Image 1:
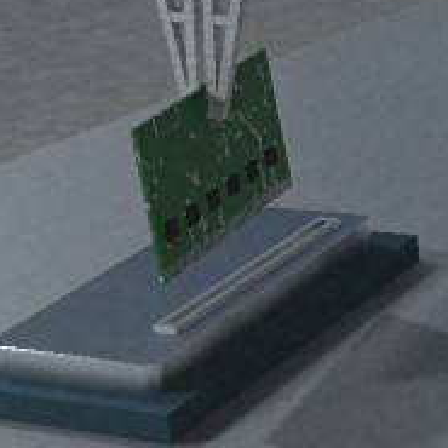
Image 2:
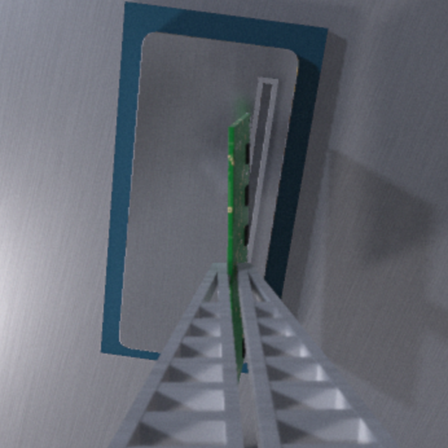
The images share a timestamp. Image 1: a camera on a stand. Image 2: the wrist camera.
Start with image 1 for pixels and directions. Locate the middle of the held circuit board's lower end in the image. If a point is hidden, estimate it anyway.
(230, 232)

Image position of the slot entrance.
(251, 269)

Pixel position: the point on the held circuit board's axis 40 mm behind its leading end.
(203, 97)

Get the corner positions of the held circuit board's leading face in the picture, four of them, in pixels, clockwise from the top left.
(164, 282), (285, 188), (289, 188), (170, 281)

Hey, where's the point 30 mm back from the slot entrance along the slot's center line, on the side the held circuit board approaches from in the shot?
(240, 169)

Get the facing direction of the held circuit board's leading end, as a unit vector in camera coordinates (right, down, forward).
[0.20, 0.98, 0.09]

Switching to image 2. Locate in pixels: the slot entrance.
(249, 206)

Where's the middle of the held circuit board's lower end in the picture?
(246, 238)

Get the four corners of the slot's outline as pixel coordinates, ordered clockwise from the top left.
(263, 84), (272, 85), (238, 313), (230, 312)

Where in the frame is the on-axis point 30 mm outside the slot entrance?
(249, 229)

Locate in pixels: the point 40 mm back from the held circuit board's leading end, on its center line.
(231, 278)

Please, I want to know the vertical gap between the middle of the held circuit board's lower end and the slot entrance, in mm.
14 mm

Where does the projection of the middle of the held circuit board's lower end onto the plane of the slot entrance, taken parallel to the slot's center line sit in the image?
(246, 227)

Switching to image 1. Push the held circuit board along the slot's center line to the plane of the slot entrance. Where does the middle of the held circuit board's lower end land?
(236, 279)

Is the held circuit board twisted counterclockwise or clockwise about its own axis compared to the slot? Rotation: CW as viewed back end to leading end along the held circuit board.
Counterclockwise

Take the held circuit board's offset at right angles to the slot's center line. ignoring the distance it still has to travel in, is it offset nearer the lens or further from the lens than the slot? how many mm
nearer the lens, 7 mm

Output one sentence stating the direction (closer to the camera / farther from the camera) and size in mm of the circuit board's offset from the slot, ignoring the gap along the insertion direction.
The circuit board is 7 mm closer to the camera.

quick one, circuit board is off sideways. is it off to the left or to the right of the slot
to the left

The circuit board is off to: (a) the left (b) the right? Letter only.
a

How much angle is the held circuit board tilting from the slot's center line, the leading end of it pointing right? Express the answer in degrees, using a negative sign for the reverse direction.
5

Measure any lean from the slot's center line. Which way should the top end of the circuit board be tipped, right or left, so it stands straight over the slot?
It should be tipped right.

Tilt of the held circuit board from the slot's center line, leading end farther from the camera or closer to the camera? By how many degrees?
Closer, 3°

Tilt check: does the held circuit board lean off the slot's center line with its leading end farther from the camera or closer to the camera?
Closer

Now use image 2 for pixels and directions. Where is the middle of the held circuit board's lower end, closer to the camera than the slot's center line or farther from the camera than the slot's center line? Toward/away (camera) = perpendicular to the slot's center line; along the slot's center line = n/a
Farther

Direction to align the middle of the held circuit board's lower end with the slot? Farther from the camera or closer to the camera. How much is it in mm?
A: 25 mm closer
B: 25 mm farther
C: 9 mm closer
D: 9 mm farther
C
